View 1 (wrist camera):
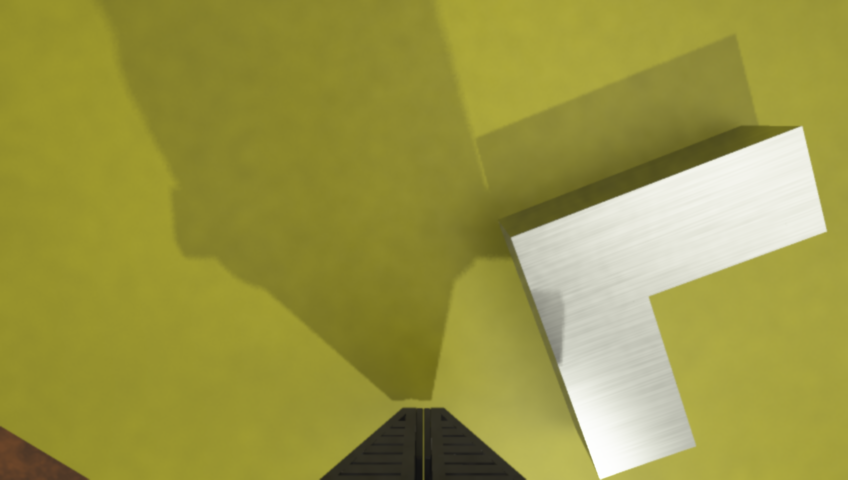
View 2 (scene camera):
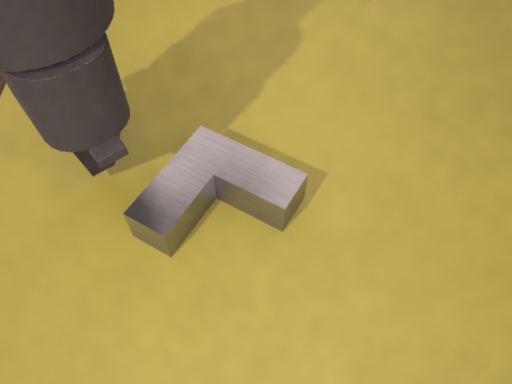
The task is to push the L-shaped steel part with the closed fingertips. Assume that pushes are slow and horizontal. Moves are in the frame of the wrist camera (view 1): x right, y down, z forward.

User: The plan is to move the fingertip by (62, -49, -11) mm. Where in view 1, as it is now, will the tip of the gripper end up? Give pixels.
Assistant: (651, 263)

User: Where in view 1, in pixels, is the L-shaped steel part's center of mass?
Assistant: (632, 283)

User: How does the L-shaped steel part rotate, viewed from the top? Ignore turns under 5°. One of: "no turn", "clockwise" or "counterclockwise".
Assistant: no turn
